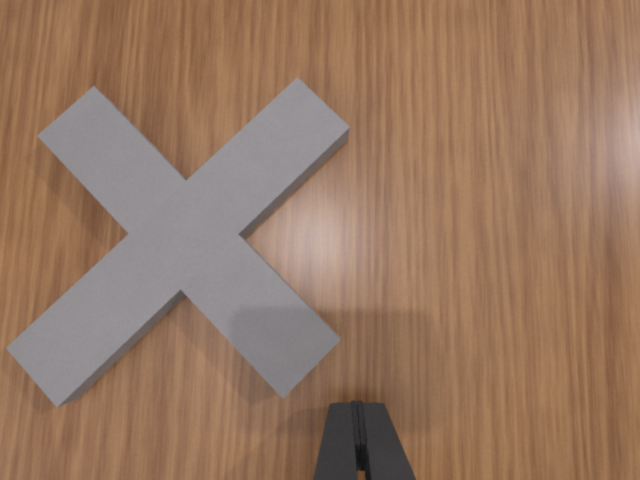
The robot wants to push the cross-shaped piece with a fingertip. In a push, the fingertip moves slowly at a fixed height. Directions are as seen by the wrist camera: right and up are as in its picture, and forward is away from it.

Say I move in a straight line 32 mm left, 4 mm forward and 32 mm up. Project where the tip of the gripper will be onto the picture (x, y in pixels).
[258, 311]

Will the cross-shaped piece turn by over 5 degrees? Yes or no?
No
